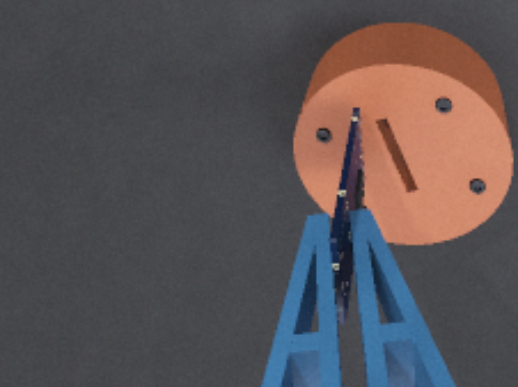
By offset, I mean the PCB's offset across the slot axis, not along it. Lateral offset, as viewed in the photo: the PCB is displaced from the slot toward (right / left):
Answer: Left
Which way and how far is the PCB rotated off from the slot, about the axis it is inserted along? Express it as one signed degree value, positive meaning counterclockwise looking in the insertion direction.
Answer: -18°
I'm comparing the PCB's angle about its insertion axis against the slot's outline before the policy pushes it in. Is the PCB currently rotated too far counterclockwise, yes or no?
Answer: No.
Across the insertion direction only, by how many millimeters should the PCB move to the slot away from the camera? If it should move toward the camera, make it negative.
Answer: +4.3 mm
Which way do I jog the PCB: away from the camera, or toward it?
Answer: away
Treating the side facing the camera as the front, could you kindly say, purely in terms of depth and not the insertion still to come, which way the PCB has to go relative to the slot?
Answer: Toward the back
